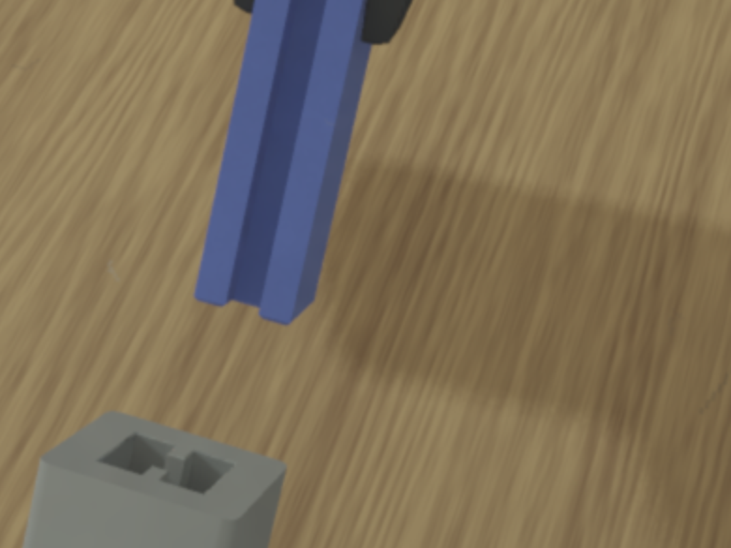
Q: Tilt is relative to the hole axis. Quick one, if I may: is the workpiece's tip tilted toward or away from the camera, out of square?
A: Away
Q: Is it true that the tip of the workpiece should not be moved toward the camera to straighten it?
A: No
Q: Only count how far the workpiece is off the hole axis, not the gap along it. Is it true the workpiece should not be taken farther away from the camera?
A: No
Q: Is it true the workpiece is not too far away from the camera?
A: Yes
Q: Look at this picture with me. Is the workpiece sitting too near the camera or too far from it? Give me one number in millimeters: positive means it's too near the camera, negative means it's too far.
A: +1 mm
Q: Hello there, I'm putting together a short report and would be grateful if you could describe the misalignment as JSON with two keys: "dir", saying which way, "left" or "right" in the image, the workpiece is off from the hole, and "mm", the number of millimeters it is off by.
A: {"dir": "right", "mm": 6}
